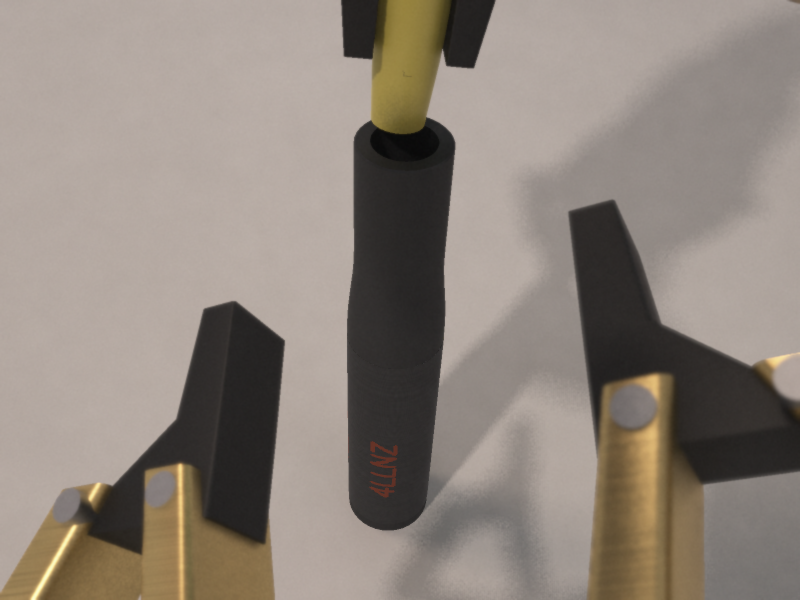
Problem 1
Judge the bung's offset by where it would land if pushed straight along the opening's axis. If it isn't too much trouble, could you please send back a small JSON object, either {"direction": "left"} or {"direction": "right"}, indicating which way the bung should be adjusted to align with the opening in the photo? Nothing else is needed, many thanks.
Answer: {"direction": "right"}

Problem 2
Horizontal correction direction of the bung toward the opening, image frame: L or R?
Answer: R

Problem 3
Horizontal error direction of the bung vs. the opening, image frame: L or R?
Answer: L

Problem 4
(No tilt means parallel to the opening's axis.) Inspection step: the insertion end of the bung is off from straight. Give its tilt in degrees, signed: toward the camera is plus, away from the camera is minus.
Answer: 5.0°

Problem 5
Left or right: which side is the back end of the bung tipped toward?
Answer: Right

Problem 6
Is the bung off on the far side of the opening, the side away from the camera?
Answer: Yes

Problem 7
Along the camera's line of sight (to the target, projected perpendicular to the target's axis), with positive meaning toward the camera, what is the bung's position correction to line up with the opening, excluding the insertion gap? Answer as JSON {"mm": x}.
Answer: {"mm": 5}
